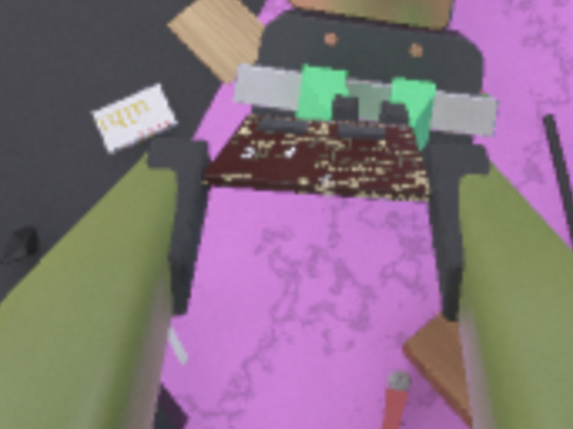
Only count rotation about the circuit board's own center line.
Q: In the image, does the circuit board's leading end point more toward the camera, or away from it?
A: Away
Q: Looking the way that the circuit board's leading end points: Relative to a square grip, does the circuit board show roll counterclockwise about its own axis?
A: No
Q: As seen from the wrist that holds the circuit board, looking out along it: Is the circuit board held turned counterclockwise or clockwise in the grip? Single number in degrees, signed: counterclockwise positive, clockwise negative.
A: -3
